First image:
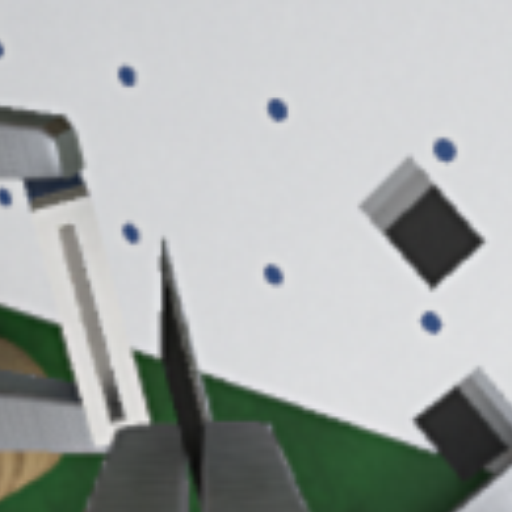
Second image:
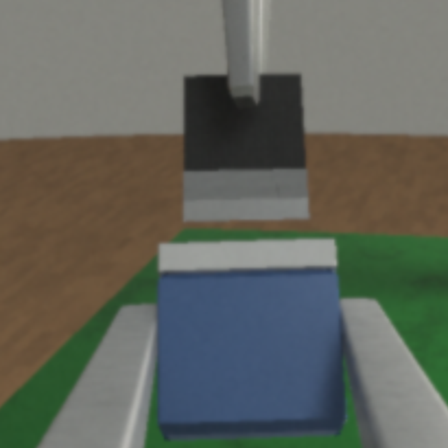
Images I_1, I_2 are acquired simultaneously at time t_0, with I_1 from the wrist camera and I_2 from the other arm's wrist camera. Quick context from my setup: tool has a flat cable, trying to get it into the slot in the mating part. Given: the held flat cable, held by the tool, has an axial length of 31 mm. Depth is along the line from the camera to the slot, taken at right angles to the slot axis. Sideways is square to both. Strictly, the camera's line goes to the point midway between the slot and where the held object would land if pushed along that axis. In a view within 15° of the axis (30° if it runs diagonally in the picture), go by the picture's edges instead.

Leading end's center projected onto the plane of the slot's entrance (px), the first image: (173, 305)
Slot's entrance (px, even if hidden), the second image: (246, 250)
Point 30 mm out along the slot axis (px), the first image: (125, 428)
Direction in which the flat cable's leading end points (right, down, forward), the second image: [0.02, 0.98, -0.19]

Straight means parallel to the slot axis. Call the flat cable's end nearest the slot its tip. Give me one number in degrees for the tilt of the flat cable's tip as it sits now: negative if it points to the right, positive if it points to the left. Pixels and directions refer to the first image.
-9°

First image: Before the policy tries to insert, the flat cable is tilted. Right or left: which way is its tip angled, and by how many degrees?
Right, 9 degrees
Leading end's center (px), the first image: (188, 338)
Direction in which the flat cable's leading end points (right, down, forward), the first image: [0.03, -0.45, 0.89]
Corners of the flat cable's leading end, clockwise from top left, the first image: (161, 242), (166, 241), (214, 428), (209, 429)

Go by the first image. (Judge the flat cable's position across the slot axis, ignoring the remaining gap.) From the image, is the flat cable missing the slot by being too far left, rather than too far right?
No

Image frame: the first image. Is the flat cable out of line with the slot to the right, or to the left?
right
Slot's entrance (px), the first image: (93, 325)

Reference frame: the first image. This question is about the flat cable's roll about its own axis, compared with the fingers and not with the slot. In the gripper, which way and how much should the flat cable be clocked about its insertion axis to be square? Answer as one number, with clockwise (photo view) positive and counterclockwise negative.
12°

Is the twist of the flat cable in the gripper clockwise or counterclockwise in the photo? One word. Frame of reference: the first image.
counterclockwise
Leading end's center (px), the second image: (246, 219)
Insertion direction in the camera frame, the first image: [-0.12, -0.40, 0.91]
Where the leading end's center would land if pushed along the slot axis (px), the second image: (248, 272)
